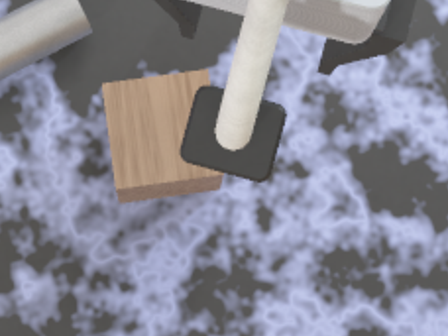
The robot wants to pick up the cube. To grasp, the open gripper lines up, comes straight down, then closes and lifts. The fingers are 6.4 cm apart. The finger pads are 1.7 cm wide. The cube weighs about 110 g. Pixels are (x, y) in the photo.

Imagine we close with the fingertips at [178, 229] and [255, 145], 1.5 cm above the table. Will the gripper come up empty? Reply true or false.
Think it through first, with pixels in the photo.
Way in: clear.
The fingers overlap it by 4.3 cm from their tips.
They meet a corner or a slope.
That's too steep for friction to hold.
Answer: true
